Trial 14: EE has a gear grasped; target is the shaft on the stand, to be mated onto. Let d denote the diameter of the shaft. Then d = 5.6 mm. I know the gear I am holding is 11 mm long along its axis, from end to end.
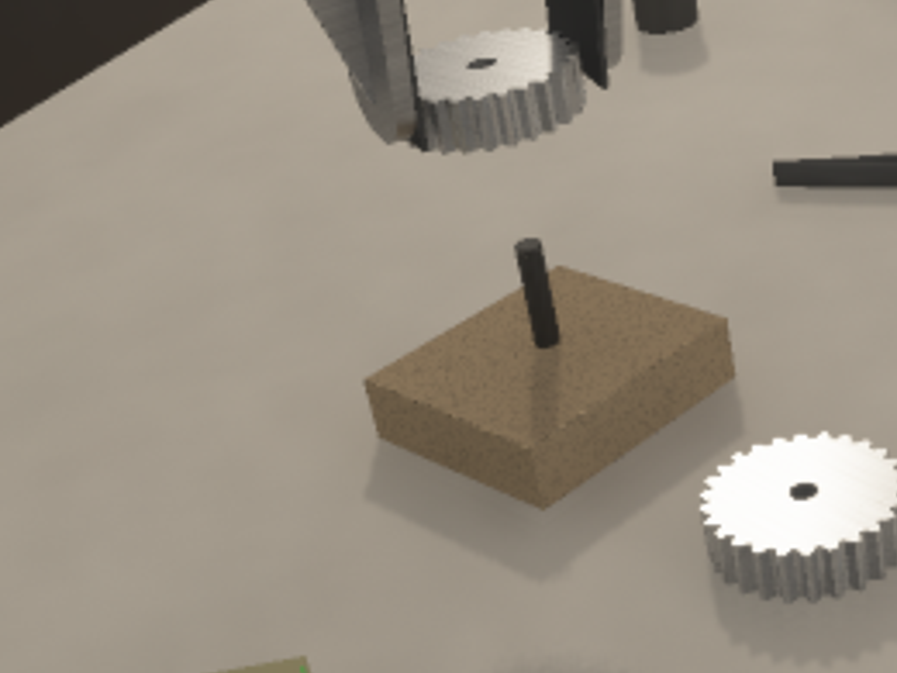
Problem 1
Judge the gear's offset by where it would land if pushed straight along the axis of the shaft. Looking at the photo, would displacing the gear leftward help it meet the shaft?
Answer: No
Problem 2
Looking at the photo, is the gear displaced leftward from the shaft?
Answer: Yes
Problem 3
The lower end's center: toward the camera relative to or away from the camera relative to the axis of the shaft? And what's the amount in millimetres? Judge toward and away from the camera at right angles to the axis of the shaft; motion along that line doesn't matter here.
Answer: away, 1.4 mm
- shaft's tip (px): (527, 244)
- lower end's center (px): (492, 114)
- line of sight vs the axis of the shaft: 65°
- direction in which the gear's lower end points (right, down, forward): [0.13, 0.87, 0.47]
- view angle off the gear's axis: 69°
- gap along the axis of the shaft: 28.6 mm
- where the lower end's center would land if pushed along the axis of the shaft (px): (518, 242)
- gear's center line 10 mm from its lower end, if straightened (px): (482, 66)
